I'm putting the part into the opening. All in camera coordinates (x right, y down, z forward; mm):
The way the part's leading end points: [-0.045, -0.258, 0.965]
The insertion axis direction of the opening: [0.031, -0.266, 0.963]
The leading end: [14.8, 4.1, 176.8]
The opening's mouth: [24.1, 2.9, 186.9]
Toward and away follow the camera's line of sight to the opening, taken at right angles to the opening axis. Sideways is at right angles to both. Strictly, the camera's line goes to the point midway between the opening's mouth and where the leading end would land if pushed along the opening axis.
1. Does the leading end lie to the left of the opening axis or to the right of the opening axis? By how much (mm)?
8.3 mm left

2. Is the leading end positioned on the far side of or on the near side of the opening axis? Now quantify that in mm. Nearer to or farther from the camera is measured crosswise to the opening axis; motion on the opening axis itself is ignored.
3.9 mm to the near side

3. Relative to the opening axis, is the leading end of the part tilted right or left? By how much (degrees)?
4 degrees left
